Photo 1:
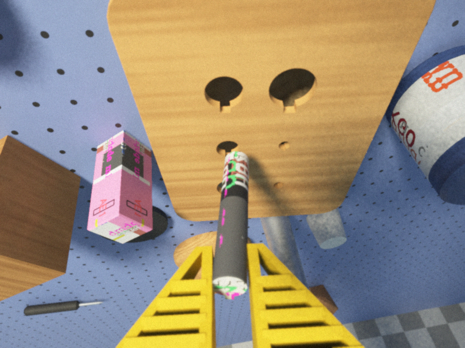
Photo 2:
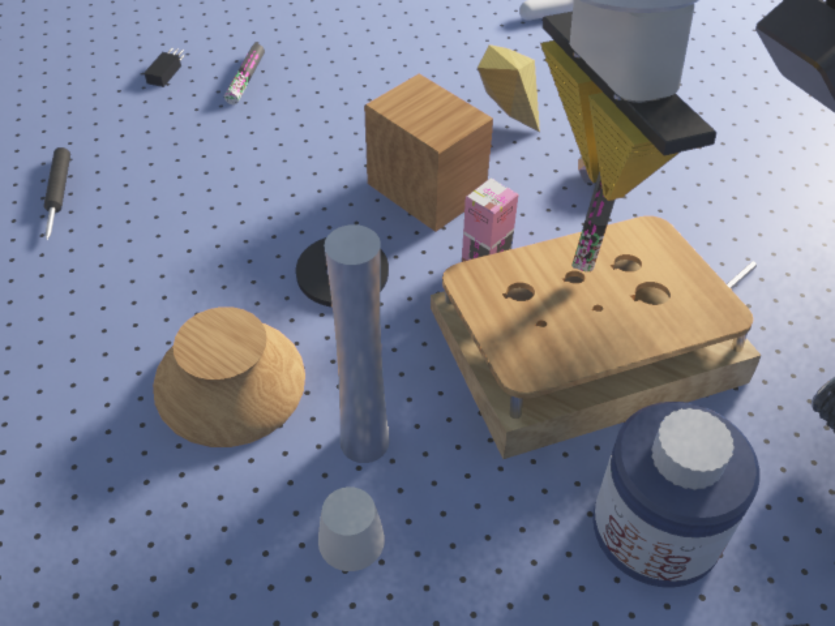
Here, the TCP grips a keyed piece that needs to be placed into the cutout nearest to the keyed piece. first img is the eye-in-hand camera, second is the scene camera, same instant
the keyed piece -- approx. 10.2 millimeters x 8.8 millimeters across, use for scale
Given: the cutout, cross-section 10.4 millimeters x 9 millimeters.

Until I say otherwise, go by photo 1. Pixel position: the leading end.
(236, 161)
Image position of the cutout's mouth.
(227, 148)
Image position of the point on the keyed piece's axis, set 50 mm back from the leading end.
(229, 285)
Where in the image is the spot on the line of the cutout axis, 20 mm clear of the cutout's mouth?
(230, 191)
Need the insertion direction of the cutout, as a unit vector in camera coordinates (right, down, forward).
[-0.05, -0.80, 0.60]
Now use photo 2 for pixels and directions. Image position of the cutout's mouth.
(575, 277)
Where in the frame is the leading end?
(584, 266)
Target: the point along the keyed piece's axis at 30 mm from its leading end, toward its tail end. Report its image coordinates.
(602, 206)
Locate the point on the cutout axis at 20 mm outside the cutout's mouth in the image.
(579, 242)
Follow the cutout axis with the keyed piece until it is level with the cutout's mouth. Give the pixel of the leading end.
(582, 280)
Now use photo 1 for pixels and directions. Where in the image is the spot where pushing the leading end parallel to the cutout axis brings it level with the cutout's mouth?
(235, 144)
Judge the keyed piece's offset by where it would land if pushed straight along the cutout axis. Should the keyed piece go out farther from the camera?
Yes
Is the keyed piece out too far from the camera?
No
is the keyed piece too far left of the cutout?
no
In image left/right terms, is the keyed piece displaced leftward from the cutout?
No
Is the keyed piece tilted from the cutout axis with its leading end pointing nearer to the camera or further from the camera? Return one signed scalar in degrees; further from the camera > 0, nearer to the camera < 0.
14
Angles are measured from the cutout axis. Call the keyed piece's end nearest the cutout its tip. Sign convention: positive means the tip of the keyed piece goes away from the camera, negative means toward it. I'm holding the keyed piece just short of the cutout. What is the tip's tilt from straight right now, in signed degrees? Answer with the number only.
14
